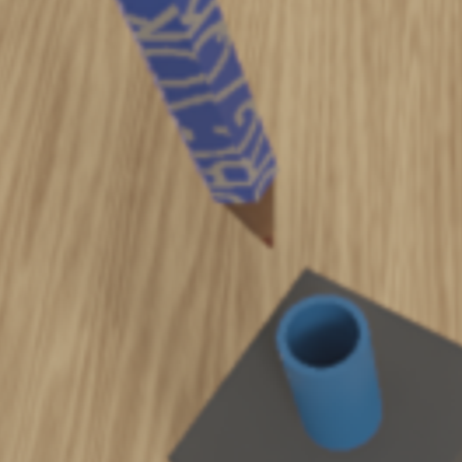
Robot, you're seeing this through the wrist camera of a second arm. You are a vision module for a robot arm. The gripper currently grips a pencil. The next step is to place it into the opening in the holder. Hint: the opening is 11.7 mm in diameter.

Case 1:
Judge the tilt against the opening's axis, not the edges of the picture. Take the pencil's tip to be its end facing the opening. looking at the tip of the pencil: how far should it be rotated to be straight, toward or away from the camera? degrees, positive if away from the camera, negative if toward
-4°
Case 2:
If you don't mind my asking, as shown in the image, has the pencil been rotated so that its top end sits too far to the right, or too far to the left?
Its top end sits 3° too far to the left.
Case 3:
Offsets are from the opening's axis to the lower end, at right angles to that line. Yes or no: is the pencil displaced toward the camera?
No
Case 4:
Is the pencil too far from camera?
Yes
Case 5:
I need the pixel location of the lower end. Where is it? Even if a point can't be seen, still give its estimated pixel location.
(270, 245)
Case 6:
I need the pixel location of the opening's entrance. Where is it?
(322, 335)
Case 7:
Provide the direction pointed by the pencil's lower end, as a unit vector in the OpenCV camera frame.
[0.02, 0.42, 0.91]
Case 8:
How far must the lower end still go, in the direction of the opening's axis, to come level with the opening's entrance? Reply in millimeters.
17.0 mm
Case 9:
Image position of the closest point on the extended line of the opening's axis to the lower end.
(310, 282)
